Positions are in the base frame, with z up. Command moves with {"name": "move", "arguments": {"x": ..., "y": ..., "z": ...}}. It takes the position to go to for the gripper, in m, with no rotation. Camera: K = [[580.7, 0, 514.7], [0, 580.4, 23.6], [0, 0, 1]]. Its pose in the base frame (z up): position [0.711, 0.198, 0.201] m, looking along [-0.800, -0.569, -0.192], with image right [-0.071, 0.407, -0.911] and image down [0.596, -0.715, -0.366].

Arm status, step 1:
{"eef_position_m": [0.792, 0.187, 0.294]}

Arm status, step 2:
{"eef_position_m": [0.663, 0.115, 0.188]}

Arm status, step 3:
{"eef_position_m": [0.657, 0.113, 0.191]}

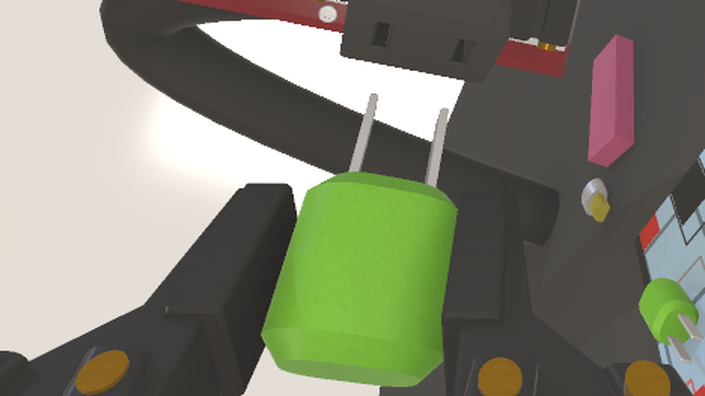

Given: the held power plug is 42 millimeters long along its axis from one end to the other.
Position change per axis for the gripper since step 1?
[-0.135, -0.074, -0.103]
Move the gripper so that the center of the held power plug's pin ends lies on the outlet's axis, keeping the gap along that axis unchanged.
{"name": "move", "arguments": {"x": 0.662, "y": 0.131, "z": 0.194}}
